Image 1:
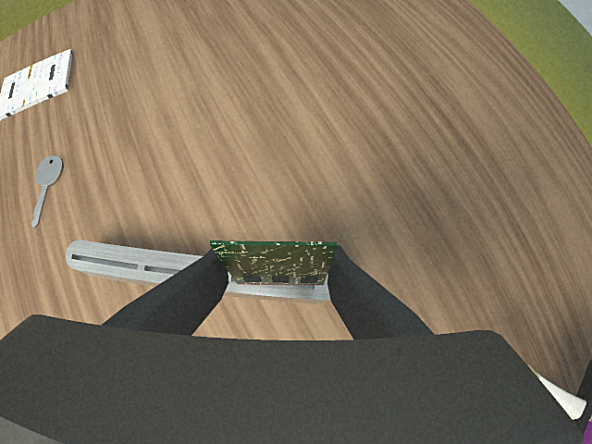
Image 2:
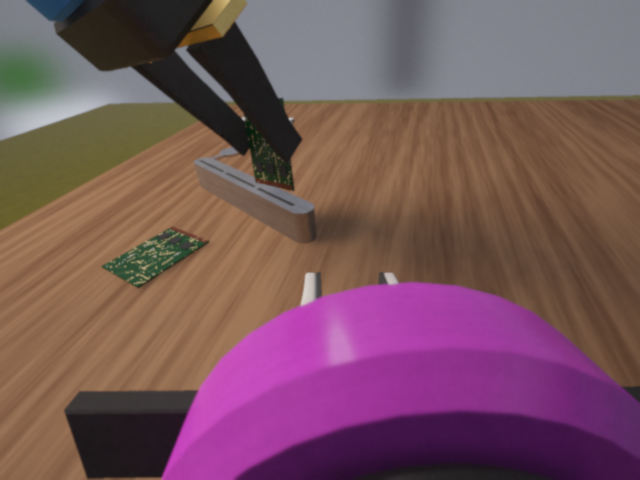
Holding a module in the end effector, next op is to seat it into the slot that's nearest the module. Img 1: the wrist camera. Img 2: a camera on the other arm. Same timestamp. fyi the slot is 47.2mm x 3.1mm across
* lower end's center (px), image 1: (280, 283)
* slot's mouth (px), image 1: (273, 282)
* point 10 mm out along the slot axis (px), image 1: (273, 280)
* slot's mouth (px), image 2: (275, 196)
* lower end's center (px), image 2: (274, 186)
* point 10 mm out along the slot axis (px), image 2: (273, 184)
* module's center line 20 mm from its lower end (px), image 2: (270, 160)
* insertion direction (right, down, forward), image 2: [0.07, 0.82, 0.57]
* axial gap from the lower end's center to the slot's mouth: 10.1 mm
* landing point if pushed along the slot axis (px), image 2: (275, 198)
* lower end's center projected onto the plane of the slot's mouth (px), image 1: (278, 286)
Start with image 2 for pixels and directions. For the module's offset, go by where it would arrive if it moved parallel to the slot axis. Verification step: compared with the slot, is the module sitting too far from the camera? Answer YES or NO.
NO
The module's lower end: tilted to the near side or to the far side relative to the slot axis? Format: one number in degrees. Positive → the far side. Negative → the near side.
-8
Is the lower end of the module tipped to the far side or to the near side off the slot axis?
near side
